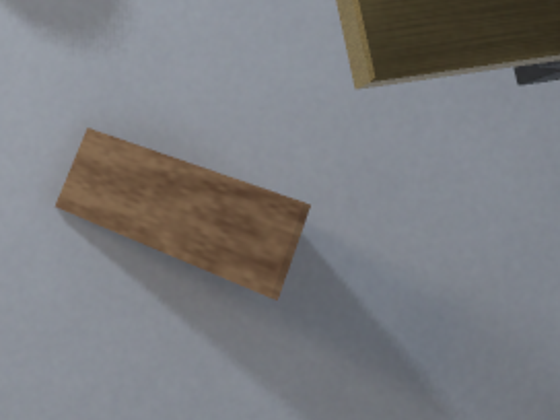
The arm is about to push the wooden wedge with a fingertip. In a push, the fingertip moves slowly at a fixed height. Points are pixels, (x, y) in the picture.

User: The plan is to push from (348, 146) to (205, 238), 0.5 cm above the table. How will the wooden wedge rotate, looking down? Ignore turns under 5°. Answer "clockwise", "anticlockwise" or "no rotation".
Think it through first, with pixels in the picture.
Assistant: In the picture, it goes mostly left.
The center of mass is at (199, 218).
The push's line passes below the center of mass.
Pushing left, below the center of mass, turns it clockwise.
Answer: clockwise
